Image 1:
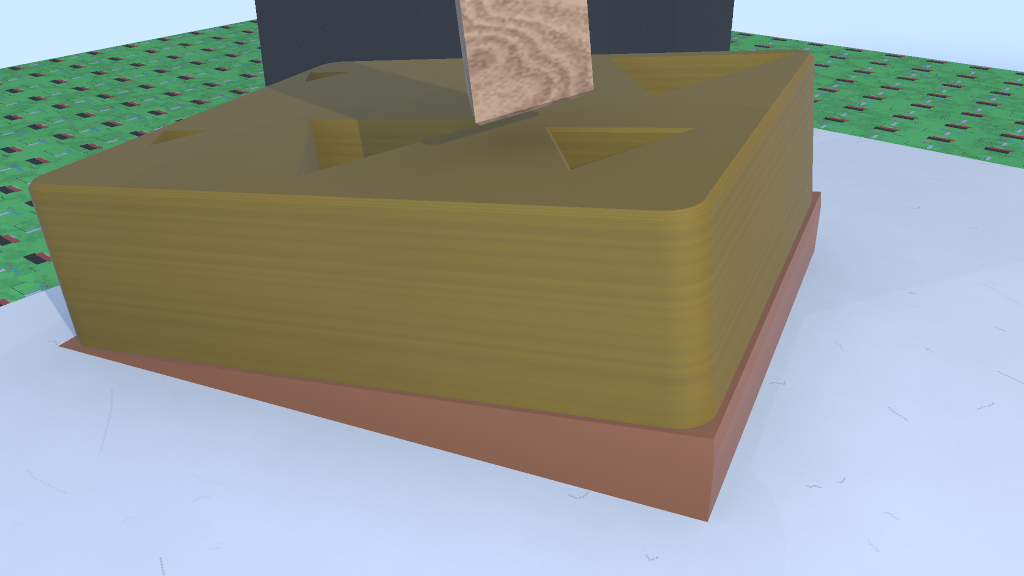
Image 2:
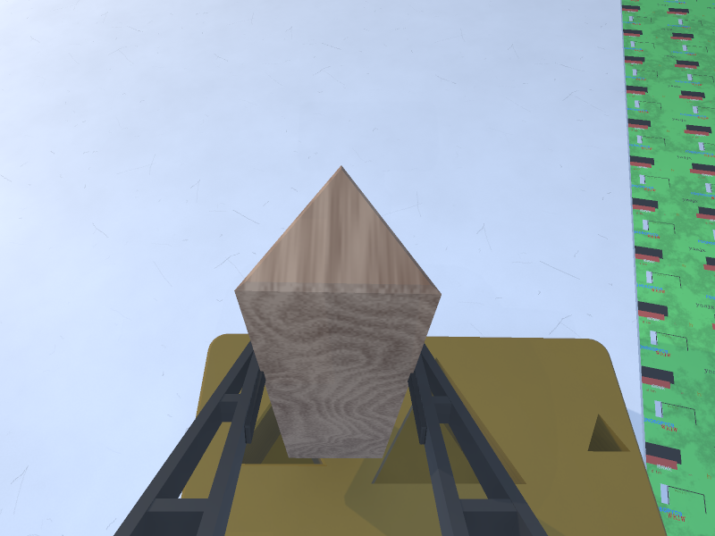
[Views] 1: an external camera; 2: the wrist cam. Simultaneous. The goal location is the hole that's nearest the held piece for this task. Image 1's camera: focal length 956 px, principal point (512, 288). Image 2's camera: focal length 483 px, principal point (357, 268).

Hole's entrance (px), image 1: (602, 140)
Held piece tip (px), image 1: (512, 105)
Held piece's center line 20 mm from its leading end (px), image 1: (503, 26)
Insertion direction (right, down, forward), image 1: [0.11, 0.91, 0.41]
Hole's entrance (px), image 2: (279, 436)
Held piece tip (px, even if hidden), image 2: (336, 431)
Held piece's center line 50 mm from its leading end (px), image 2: (337, 389)
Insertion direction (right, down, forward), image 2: [-0.04, 0.56, 0.83]
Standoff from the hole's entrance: 9 mm
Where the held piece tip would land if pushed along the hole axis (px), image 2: (336, 437)
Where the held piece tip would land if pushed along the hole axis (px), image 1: (516, 139)
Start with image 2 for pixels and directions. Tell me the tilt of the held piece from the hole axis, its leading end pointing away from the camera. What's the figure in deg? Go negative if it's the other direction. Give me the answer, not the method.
0
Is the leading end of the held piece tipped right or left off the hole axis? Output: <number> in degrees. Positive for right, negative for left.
0
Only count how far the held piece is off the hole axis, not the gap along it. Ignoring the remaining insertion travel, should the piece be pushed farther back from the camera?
Yes.
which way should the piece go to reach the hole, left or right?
left
